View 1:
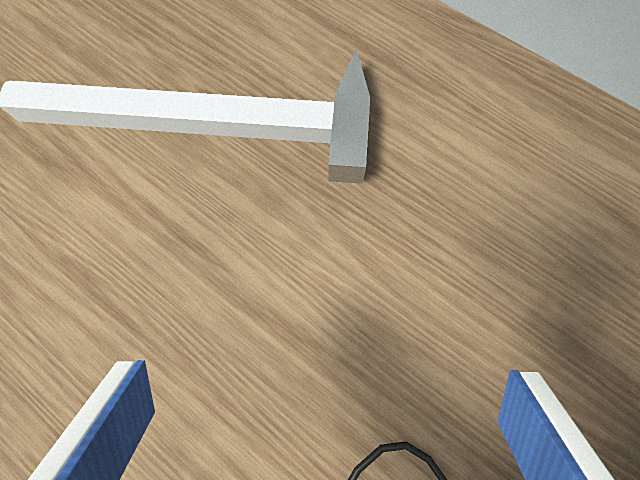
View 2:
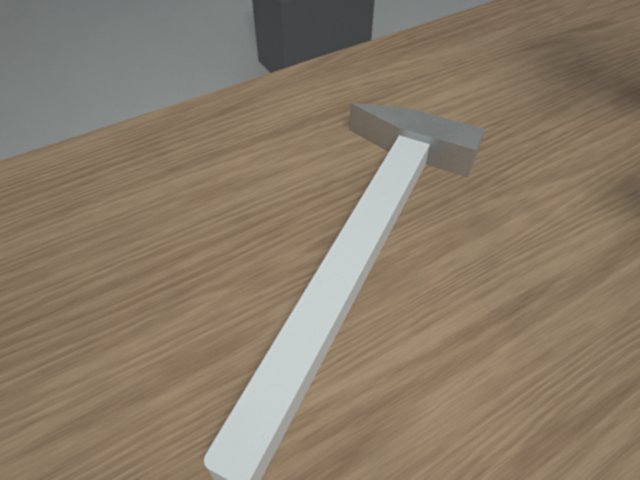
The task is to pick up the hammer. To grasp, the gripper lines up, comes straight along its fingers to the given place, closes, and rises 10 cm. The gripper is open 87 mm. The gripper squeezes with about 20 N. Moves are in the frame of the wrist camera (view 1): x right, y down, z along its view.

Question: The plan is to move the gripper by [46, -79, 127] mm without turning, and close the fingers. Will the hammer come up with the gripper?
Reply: No

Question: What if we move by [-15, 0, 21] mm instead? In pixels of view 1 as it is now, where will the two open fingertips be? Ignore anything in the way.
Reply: [133, 360] and [420, 367]

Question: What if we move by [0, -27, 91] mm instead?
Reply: [232, 259] and [414, 263]

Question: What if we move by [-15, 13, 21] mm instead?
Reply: [131, 404] and [420, 412]

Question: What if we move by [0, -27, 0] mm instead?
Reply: [151, 277] and [502, 285]
